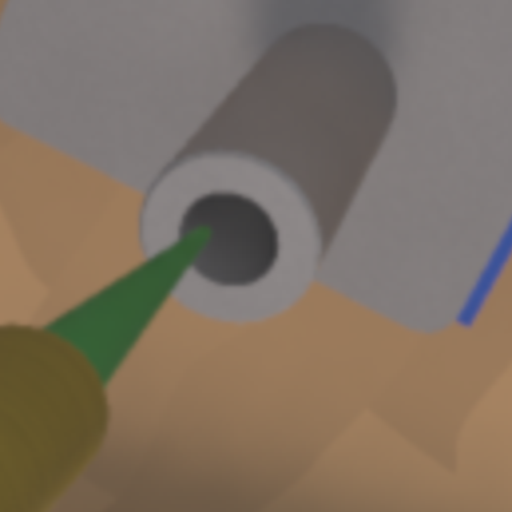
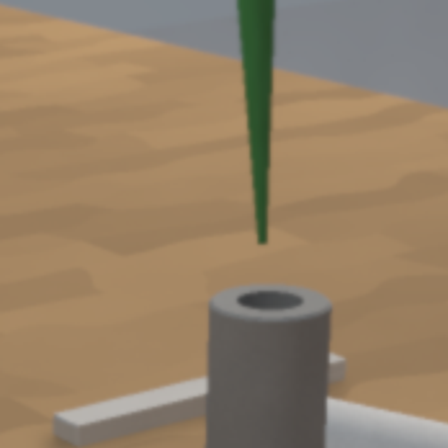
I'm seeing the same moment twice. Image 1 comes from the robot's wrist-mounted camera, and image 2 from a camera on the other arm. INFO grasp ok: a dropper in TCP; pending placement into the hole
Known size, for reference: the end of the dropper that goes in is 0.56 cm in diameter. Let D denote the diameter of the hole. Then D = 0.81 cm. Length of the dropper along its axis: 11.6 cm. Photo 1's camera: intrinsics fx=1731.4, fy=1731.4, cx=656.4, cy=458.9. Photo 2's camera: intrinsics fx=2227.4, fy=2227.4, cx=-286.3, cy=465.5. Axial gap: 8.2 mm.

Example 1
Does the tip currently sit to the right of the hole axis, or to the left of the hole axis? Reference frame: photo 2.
Left

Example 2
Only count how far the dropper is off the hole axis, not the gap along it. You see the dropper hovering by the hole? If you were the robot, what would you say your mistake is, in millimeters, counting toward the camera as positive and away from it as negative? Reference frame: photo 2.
+3.2 mm

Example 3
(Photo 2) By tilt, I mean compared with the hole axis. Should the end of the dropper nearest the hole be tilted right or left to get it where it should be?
left

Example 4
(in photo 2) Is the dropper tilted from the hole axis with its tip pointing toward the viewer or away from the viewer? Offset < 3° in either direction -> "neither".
Away
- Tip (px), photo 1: (204, 232)
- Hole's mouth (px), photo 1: (228, 239)
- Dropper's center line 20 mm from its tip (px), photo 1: (135, 298)
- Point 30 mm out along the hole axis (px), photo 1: (127, 391)
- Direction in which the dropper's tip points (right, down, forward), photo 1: [-0.02, -0.34, 0.94]
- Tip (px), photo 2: (262, 243)
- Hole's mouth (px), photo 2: (270, 300)
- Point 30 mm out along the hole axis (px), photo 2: (278, 57)
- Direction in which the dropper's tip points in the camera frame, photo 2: [0.13, 0.89, 0.44]
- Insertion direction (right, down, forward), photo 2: [0.06, 0.93, 0.36]
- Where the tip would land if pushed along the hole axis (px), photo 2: (260, 308)
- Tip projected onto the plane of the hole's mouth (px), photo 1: (228, 199)

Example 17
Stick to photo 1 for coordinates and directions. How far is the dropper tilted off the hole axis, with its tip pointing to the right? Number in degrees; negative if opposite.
-1

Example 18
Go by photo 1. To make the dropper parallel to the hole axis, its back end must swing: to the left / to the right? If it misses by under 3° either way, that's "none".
none
